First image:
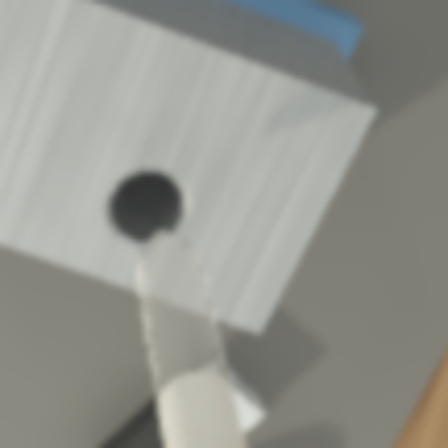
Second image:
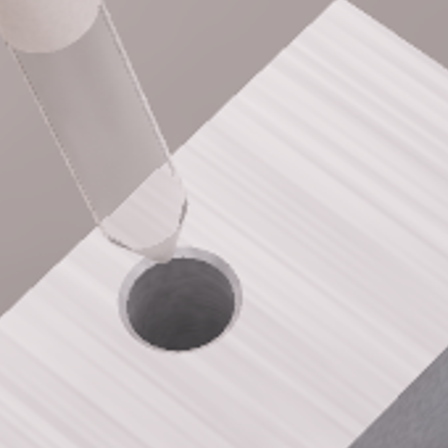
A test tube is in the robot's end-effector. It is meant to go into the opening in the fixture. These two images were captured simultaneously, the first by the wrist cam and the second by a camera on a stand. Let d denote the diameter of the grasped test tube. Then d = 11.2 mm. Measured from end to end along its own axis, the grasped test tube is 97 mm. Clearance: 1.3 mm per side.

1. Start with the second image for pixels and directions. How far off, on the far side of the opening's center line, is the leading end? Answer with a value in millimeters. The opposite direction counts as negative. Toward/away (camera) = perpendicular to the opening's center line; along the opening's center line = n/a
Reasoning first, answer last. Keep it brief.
The second image: leading end at [163, 253], opening at [180, 299]
The first image: leading end at [161, 237], opening at [148, 209]
Let g be the gap along the axis, d the offset away from the second image's camera, and s the offset to the right in the second image
s ≈ -1.1 mm
In the second image it looks 5.8 mm out along the axis: 0.53 g + 0.85 d = 5.8
In the first image it looks 1.8 mm across the axis (right is positive): -0.93 d - 0.36 s = 1.8
Solving: g = 13.4 mm, d = -1.5 mm
So: -1.5
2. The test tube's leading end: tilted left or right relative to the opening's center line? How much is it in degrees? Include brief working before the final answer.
Leading end at [163, 253]
30 mm back along its center line: [95, 110]
If it were straight, that would be at [137, 105]
The difference has a component of 41.9 px left
At about 9.01 px/mm, that's 41.9 / 9.01 = 4.7 mm
Its back end leans asin(4.7 / 30) = 9° that way, so its leading end points right
So: right, 9°
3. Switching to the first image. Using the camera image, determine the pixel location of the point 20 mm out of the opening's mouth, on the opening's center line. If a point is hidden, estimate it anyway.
[153, 251]
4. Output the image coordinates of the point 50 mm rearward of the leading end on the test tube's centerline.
[197, 408]
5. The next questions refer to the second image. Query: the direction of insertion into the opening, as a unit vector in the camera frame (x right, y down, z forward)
[0.07, 0.41, 0.91]
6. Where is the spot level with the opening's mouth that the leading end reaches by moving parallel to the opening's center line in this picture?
[173, 311]
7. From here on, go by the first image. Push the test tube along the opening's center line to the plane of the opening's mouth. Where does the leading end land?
[158, 210]
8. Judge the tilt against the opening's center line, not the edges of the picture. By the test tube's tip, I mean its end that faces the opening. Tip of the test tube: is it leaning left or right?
Left.
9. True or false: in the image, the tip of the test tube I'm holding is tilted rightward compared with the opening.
False
